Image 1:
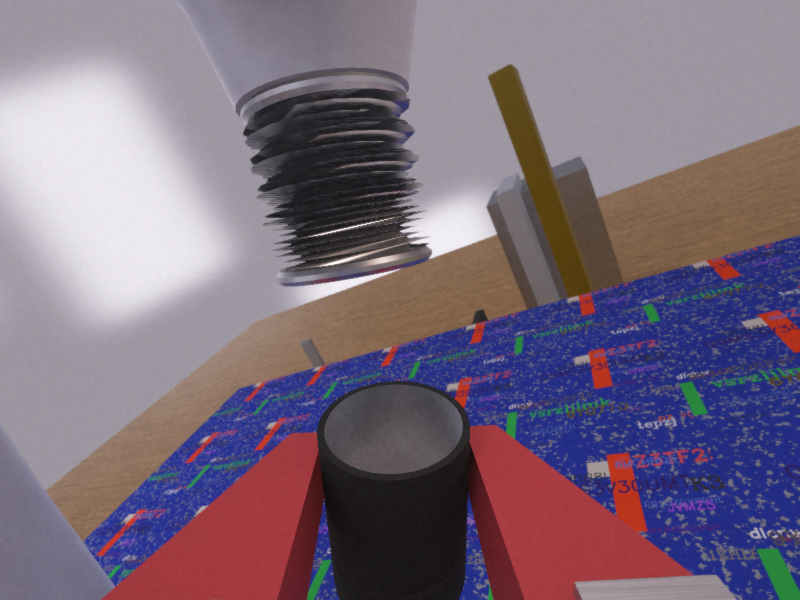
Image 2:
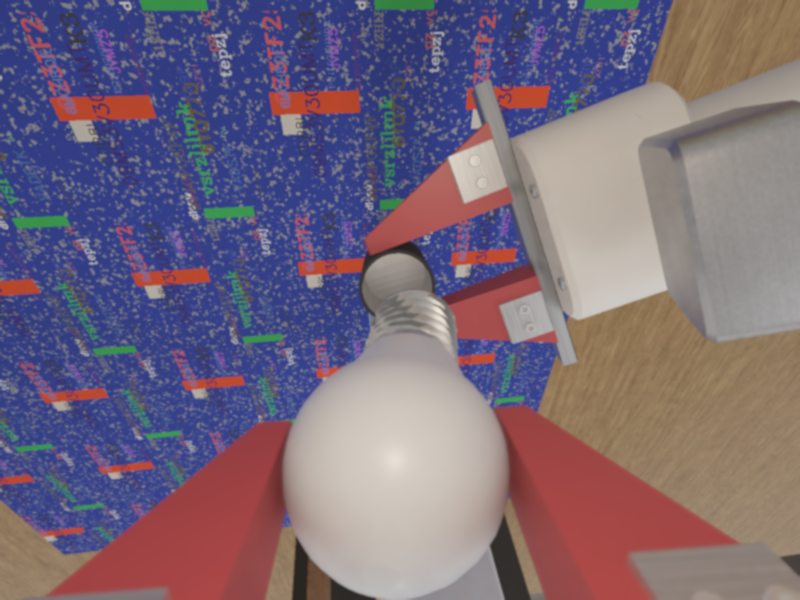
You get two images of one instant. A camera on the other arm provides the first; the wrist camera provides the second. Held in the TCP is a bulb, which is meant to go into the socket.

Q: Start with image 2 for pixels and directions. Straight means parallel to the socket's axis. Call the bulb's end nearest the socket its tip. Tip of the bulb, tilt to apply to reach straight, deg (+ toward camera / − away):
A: -9.9°

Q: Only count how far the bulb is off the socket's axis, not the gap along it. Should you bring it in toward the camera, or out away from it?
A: In toward the camera

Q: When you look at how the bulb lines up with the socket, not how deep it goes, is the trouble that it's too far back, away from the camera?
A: Yes

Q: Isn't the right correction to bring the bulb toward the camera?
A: Yes

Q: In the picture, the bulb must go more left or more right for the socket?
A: More left

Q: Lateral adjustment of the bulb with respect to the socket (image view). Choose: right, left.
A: Left

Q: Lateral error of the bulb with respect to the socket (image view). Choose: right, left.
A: Right

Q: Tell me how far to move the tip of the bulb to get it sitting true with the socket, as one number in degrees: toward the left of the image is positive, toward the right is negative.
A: 10.2°

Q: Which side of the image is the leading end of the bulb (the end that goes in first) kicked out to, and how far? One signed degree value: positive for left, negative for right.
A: -10.2°

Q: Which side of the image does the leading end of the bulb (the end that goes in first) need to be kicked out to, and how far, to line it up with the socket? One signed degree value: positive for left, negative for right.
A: 10.2°
